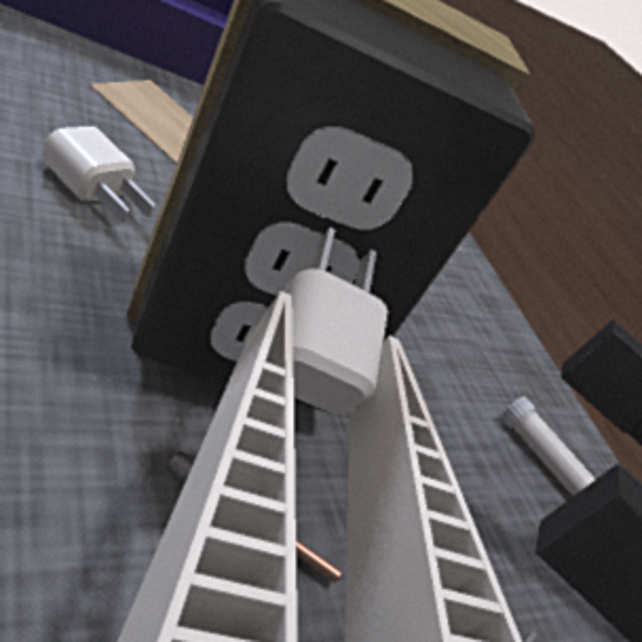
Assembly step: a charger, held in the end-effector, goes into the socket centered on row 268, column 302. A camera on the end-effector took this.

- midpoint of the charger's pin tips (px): (347, 246)
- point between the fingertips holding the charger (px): (323, 340)
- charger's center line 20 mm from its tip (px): (335, 301)
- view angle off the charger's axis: 44.3°
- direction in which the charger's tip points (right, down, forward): [0.17, -0.78, 0.60]
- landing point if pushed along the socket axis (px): (347, 243)

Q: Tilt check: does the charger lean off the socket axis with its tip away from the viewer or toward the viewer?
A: toward

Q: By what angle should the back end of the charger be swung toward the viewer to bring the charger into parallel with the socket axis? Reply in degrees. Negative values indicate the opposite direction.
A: 8.8

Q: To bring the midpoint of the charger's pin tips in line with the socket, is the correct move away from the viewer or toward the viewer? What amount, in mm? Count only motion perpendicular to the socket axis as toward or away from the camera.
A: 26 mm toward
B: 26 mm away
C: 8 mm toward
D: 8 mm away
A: D

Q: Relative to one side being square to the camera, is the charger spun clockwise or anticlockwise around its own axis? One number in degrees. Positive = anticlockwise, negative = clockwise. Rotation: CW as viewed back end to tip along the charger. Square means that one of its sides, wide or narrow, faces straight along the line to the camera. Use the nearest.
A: -21.2

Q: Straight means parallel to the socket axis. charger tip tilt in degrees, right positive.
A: 11.6

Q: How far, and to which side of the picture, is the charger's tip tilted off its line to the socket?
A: 11.6° to the right

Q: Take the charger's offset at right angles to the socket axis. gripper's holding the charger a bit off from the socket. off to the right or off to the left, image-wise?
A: to the right

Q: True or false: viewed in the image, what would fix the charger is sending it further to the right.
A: False
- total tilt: 14.5°
